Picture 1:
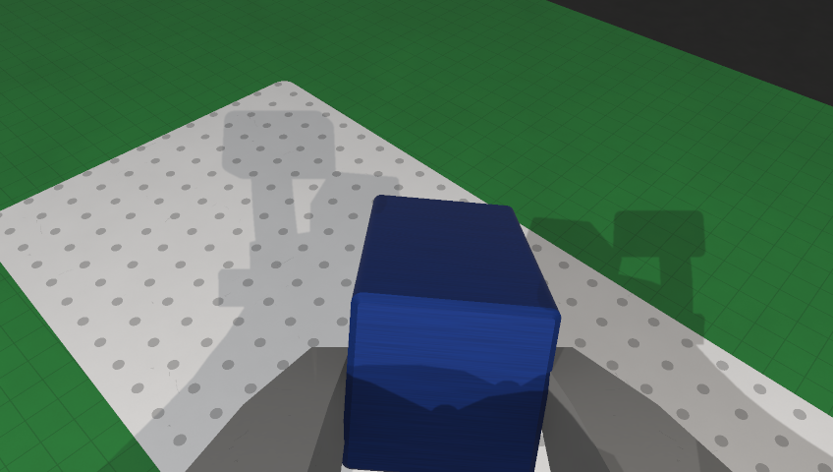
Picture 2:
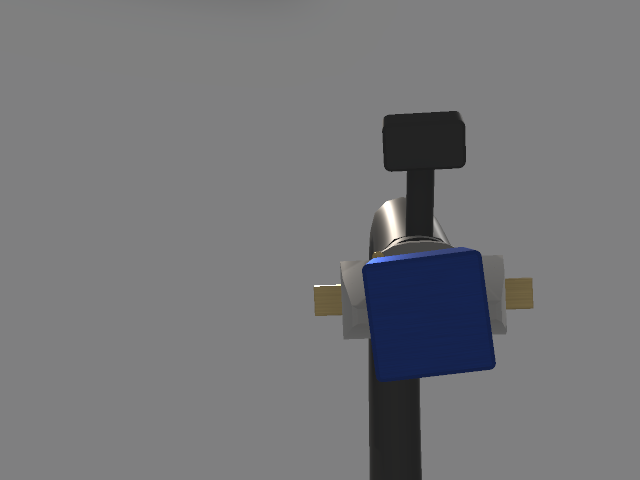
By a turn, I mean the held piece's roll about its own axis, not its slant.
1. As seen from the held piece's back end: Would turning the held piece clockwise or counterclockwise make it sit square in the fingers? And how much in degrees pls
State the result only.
5.1° counterclockwise
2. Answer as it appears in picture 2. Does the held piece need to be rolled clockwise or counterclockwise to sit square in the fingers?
clockwise
